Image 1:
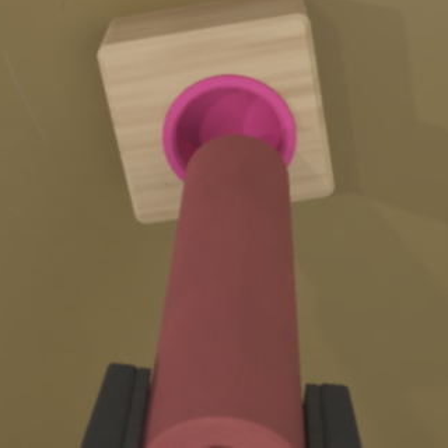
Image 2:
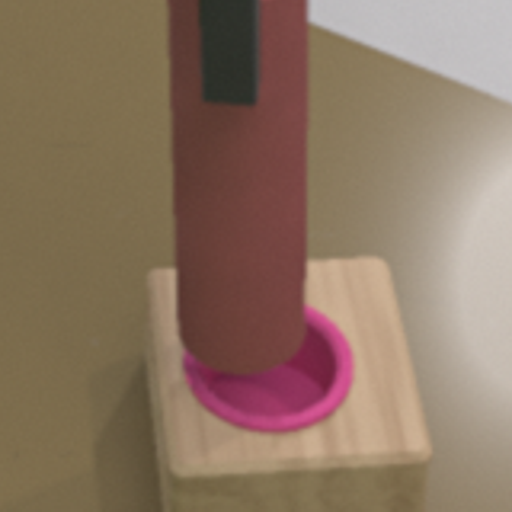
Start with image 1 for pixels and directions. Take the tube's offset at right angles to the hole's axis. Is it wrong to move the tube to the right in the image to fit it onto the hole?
Yes
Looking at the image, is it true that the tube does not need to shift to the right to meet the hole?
Yes
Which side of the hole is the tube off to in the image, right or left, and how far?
Right, 2.0 mm
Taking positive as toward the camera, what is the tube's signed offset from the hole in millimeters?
-6.2 mm
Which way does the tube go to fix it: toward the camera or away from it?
Toward the camera, 6.2 mm.
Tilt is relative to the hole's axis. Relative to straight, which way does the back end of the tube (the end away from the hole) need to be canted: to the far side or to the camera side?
Camera side
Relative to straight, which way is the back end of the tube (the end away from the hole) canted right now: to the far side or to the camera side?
Far side
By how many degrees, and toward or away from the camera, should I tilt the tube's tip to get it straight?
2.4 degrees, away from the camera.
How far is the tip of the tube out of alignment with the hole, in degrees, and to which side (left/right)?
2.1 degrees, right
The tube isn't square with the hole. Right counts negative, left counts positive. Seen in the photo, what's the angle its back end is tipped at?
2.1°
